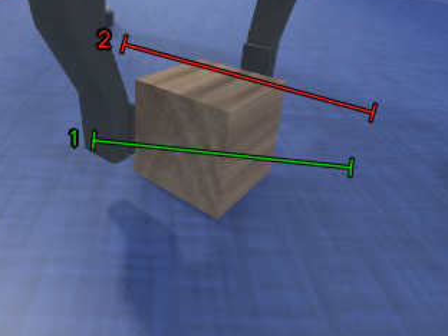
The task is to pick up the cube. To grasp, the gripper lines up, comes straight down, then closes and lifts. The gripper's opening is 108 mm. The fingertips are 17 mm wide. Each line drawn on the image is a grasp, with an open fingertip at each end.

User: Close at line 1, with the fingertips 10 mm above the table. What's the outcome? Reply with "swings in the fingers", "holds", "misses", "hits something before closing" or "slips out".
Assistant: holds
